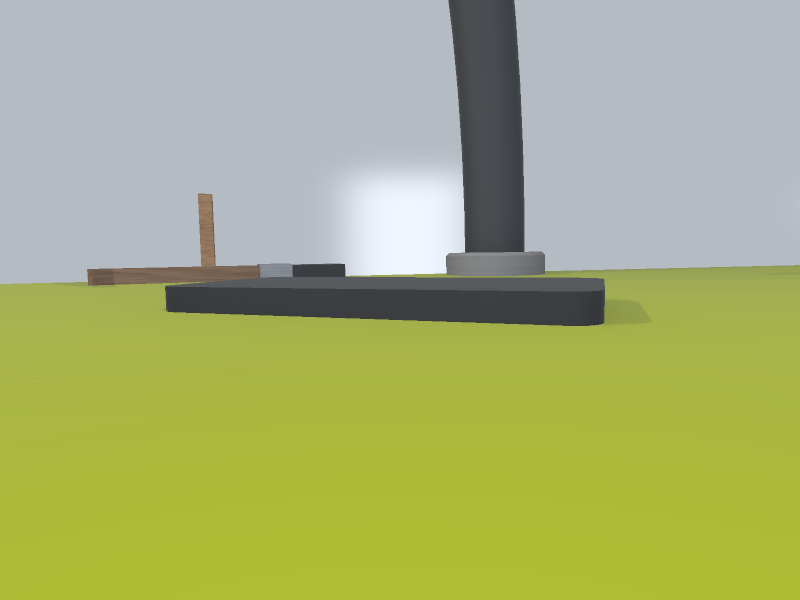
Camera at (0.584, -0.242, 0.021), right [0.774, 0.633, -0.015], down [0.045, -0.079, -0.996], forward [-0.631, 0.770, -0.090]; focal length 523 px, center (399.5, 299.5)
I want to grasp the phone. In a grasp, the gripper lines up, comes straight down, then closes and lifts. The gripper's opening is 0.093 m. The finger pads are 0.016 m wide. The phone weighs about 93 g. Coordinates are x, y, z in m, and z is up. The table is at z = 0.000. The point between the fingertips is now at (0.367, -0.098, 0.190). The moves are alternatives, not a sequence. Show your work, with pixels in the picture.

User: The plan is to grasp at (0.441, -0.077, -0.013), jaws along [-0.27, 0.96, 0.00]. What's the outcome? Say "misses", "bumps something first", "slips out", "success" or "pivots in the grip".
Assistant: Open fingertips: (325, 353) and (424, 319)
Their height above the table: -0.013 m
Way in: a finger hits the phone at (301, 287).
Answer: bumps something first

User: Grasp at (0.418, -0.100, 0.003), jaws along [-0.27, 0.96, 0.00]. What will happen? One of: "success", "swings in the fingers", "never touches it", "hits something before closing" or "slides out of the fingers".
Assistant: Open fingertips: (226, 308) and (359, 289)
Their height above the table: 0.003 m
Way in: clear.
The fingers overlap it by 0.006 m from their tips.
Width at the pads: 0.077 m
Once gripped, the pads press on it head-on.
Weight: about 93 g
Center of mass: (386, 294), 0.034 m horizontally from the middle of where it's gripped
The pads can hold that.
Answer: success

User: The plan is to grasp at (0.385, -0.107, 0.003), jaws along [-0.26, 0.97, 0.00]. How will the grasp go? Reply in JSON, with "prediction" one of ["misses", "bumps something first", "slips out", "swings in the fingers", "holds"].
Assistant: Open fingertips: (155, 305) and (304, 288)
Their height above the table: 0.003 m
Way in: clear.
The fingers overlap it by 0.006 m from their tips.
Width at the pads: 0.076 m
Once gripped, the pads press on it head-on.
Weight: about 93 g
Center of mass: (386, 294), 0.068 m horizontally from the middle of where it's gripped
The pads can hold that.
Answer: {"prediction": "holds"}

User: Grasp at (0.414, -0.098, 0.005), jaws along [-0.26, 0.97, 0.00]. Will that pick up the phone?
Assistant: Open fingertips: (224, 301) and (357, 284)
Their height above the table: 0.005 m
Way in: clear.
The fingers overlap it by 0.004 m from their tips.
Width at the pads: 0.077 m
Once gripped, the pads press on it head-on.
Weight: about 93 g
Center of mass: (386, 294), 0.037 m horizontally from the middle of where it's gripped
The pads can hold that.
Answer: Yes.

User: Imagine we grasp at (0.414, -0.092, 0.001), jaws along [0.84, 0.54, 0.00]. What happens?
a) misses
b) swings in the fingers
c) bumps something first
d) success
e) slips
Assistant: Open fingertips: (210, 300) and (421, 299)
Their height above the table: 0.001 m
Way in: a finger hits the phone at (440, 279).
Answer: c
